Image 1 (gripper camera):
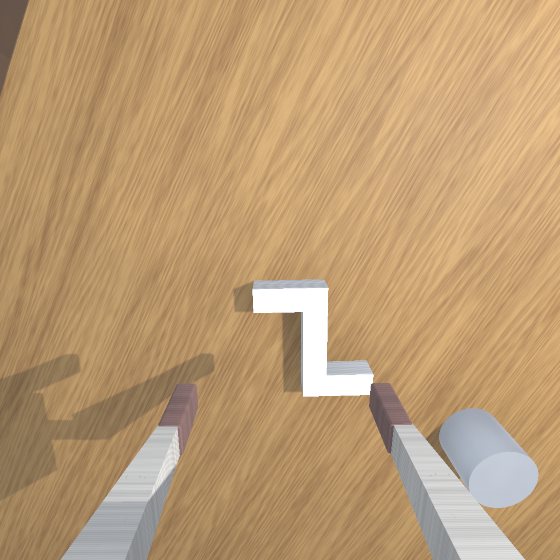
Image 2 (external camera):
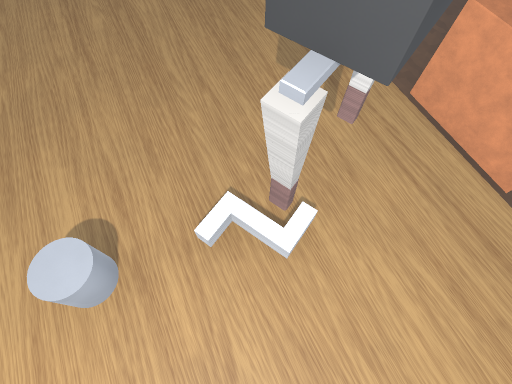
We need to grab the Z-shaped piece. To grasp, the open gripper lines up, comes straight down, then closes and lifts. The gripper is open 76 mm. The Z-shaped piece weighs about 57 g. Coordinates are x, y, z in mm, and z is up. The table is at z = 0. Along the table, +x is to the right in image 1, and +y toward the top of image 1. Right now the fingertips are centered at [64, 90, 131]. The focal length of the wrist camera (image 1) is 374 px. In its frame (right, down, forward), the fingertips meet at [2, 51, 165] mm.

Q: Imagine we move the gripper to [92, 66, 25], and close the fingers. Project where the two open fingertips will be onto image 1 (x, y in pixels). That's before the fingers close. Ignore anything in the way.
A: [266, 340] and [370, 339]

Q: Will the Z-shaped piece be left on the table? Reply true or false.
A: true

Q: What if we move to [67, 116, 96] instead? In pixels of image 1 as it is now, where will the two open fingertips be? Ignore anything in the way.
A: [213, 310] and [361, 310]

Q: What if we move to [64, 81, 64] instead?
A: [219, 345] and [341, 345]

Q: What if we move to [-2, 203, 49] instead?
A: [97, 137] and [231, 138]

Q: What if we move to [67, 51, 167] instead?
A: [193, 539] and [393, 537]

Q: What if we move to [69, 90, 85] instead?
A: [223, 347] and [358, 347]

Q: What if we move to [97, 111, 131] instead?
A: [271, 351] and [449, 351]

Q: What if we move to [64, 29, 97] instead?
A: [215, 453] and [347, 452]

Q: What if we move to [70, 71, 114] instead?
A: [219, 409] and [370, 409]
